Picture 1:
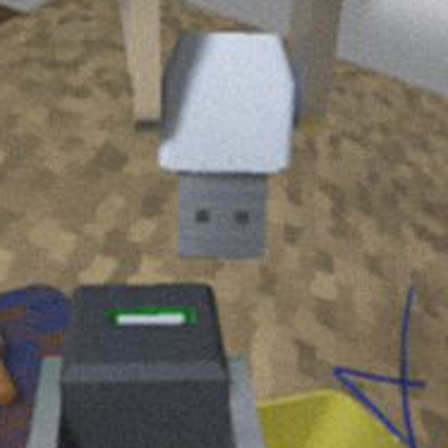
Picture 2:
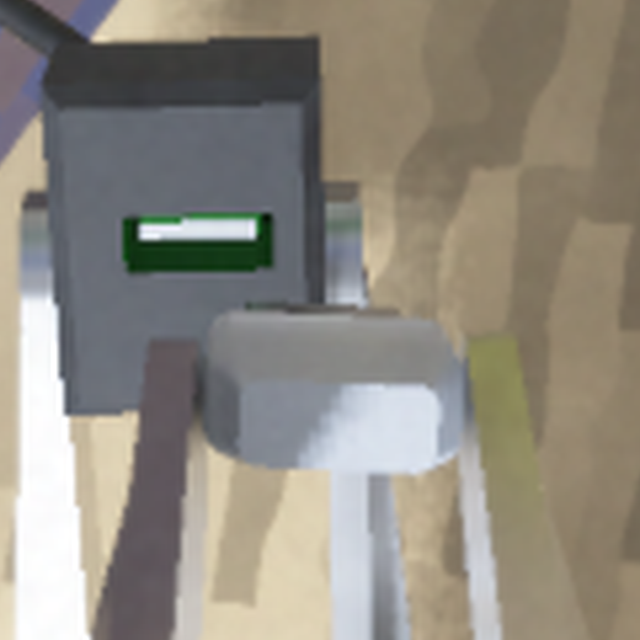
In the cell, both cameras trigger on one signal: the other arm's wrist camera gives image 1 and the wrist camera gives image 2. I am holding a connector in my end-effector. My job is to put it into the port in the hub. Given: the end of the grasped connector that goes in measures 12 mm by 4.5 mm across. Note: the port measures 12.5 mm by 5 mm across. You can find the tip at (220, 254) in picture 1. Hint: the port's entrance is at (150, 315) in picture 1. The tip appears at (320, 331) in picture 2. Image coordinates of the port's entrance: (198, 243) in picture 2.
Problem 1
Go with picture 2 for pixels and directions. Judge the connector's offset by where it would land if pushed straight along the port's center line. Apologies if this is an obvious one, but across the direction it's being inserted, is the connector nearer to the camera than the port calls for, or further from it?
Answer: further

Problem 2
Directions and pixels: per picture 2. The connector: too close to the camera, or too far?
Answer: Too far

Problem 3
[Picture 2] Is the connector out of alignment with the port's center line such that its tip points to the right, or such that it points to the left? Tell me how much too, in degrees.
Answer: left, 1°

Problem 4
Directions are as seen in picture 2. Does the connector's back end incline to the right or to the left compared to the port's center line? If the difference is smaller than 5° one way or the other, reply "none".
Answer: none

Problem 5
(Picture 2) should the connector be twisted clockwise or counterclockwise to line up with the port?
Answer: counterclockwise

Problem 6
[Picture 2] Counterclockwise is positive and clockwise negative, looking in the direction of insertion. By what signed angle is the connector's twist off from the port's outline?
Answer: -4°

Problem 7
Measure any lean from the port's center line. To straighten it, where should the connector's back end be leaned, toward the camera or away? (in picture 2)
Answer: It should be leaned away from the camera.

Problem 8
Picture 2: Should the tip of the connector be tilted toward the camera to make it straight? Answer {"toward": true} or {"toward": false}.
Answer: {"toward": true}

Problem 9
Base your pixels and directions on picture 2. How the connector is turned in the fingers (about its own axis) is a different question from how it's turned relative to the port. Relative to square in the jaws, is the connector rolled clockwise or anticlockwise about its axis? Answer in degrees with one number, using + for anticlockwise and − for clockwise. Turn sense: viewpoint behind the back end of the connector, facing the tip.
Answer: -4
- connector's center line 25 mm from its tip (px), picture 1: (227, 67)
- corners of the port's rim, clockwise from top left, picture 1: (108, 308), (192, 307), (194, 322), (107, 324)
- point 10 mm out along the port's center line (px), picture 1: (149, 252)
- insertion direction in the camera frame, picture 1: [0.01, 0.89, 0.45]
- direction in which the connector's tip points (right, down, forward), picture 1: [-0.01, 0.96, 0.30]
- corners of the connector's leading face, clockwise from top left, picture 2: (244, 300), (399, 306), (396, 362), (242, 356)
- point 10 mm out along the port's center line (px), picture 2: (193, 286)
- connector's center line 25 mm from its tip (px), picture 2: (335, 411)
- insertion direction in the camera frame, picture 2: [0.00, -0.35, 0.94]
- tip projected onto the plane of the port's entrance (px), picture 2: (318, 282)
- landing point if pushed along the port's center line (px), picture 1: (218, 325)

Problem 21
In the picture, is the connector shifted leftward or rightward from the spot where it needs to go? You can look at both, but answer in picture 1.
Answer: It's shifted rightward.

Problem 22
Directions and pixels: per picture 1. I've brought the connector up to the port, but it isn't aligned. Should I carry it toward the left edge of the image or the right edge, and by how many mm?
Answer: The left edge, 10 mm
